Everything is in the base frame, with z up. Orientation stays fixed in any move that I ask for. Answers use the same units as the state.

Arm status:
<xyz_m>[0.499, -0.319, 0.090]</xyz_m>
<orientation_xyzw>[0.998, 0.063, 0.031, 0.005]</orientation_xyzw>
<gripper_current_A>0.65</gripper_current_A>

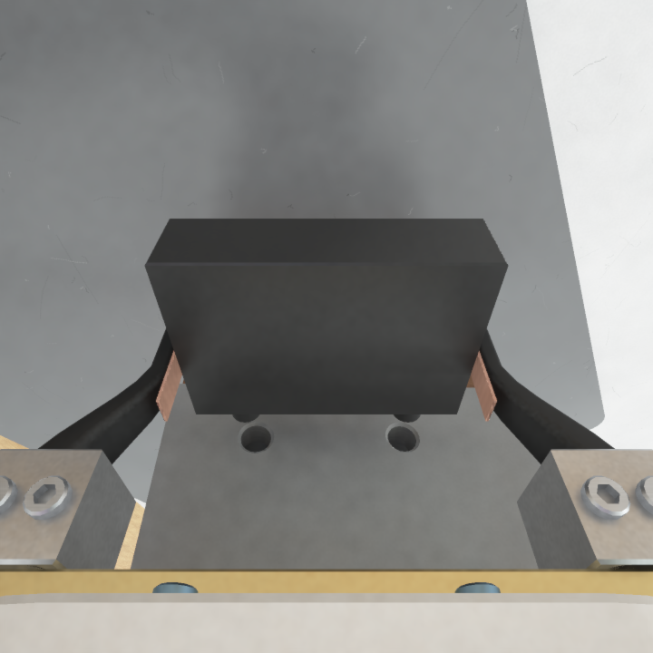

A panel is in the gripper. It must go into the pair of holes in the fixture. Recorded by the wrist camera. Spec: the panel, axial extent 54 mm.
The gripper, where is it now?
[0.499, -0.319, 0.090]
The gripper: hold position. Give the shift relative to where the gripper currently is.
[0.000, 0.000, 0.000]
